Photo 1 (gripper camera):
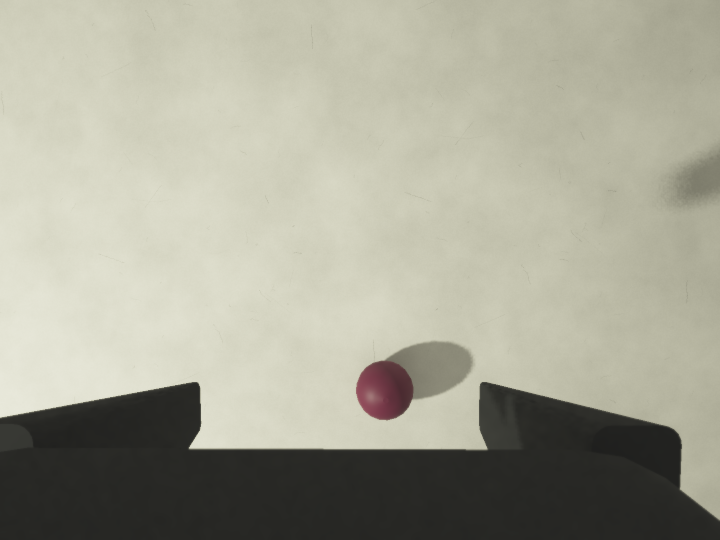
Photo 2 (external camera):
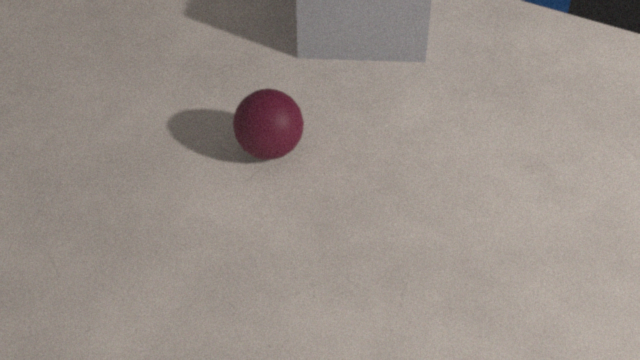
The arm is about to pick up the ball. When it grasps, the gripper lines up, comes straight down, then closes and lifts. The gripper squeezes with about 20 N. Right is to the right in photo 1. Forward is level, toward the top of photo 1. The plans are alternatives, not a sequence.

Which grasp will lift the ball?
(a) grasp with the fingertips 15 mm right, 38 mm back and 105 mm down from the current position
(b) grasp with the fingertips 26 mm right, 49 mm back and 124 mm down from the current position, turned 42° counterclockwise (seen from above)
(b)

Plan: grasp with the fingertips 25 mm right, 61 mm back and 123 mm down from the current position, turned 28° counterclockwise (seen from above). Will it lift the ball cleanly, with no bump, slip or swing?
No.

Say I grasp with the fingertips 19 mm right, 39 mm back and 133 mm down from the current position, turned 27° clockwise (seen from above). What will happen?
It's held firmly, and lifts cleanly.

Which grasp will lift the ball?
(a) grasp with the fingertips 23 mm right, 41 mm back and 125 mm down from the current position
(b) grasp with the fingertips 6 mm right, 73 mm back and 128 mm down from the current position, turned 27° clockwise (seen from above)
(a)

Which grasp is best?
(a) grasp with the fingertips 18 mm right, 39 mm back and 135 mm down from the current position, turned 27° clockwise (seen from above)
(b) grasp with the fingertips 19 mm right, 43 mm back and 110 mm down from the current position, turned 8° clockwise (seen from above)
(a)
